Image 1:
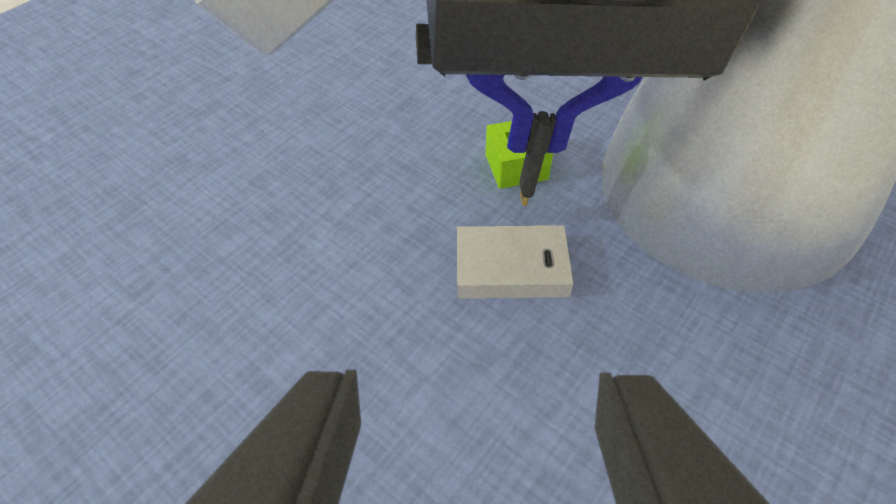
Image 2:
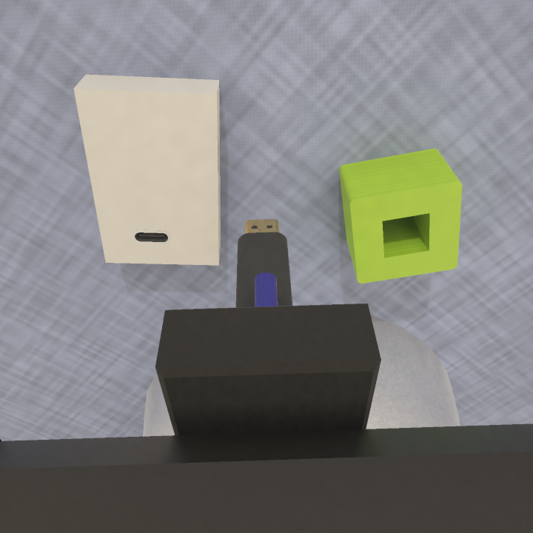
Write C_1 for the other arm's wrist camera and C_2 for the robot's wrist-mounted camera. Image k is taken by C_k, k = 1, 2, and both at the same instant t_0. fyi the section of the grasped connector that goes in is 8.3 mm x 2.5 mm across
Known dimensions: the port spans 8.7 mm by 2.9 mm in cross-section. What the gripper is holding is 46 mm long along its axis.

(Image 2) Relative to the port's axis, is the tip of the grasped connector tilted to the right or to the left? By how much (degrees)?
left, 1°

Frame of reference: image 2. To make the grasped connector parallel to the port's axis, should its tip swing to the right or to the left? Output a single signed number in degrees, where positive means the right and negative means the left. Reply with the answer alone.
1

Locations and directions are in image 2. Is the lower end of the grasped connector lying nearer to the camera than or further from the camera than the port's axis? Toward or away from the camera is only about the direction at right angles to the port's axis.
nearer

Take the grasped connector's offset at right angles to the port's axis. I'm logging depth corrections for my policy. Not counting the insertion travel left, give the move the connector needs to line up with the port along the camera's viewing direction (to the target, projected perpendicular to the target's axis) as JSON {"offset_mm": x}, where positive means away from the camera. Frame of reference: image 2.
{"offset_mm": 12}

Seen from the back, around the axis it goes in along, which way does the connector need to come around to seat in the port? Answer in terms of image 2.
Clockwise

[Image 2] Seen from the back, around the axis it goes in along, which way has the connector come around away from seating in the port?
Counterclockwise

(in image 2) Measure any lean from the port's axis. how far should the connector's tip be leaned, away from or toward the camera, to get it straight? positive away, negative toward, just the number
+5°
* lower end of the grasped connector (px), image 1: [523, 199]
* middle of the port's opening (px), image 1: [548, 258]
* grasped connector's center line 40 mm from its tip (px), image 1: [541, 130]
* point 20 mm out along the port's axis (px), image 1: [554, 228]
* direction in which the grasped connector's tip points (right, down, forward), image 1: [-0.07, 0.60, 0.80]
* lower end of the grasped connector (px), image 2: [261, 222]
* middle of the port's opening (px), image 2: [151, 237]
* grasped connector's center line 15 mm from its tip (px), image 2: [263, 263]
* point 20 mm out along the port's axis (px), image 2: [137, 285]
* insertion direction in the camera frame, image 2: [-0.03, -0.61, 0.79]
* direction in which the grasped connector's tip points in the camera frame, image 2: [-0.02, -0.68, 0.74]
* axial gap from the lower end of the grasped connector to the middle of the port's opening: 5 mm
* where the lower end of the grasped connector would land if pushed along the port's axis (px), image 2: [261, 212]
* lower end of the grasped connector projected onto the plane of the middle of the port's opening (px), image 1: [522, 206]
